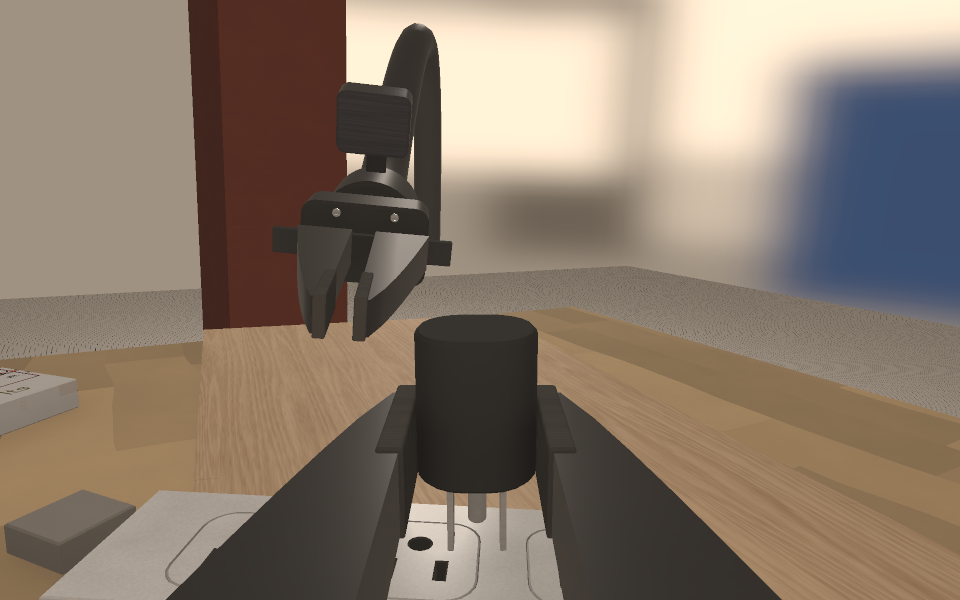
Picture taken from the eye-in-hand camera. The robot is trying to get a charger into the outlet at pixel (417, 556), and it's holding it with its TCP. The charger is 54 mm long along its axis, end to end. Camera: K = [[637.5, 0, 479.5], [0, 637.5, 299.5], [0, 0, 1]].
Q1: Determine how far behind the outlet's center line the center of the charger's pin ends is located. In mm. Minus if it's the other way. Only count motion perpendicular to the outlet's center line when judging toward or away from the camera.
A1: 4

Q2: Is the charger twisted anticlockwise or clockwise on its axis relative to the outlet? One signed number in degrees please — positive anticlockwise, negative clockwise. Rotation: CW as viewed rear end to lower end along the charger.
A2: 2

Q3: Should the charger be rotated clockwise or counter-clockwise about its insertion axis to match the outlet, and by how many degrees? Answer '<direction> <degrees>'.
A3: clockwise 2

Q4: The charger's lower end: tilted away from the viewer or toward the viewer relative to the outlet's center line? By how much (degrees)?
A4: 2° away

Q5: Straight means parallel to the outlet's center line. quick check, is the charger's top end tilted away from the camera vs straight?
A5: no

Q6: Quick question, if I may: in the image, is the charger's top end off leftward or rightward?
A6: It is off 2° leftward.

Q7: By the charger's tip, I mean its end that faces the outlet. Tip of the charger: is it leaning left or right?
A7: Right.

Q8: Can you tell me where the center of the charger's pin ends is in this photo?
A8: (477, 532)

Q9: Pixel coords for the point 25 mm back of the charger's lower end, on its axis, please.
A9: (476, 441)

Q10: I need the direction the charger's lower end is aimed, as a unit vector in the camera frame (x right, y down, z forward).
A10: [0.00, 0.98, 0.22]

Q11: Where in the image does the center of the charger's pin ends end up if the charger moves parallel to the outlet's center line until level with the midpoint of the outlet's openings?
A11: (476, 548)

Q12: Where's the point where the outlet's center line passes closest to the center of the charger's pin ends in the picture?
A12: (417, 539)
